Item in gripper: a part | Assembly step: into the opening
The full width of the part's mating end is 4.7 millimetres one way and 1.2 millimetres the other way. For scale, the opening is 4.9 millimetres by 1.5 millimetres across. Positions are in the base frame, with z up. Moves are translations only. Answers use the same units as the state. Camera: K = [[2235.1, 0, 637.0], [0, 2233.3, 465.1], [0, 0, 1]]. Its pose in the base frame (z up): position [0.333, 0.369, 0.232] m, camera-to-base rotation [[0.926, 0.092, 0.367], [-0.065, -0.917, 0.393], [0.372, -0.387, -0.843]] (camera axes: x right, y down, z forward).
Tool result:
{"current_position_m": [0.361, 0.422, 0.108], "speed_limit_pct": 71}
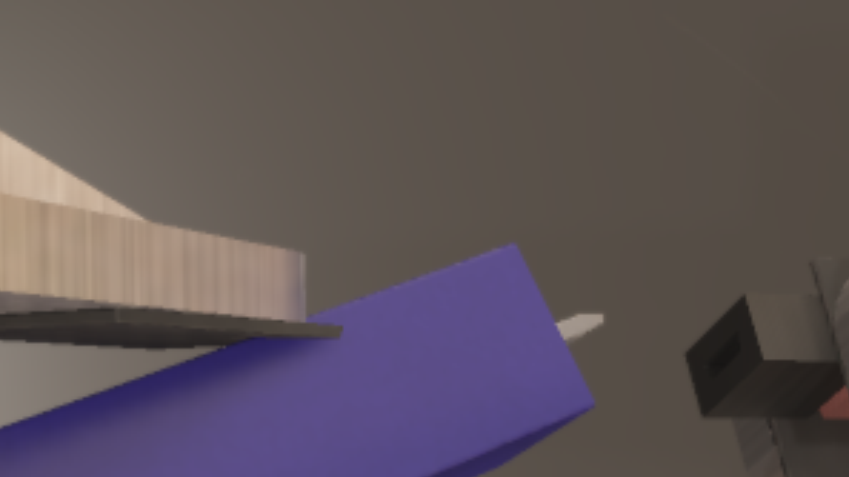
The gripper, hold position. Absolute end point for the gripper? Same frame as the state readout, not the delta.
[0.361, 0.422, 0.108]
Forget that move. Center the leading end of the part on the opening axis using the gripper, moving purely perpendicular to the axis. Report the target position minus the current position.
[0.001, -0.003, 0.001]
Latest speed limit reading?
71%
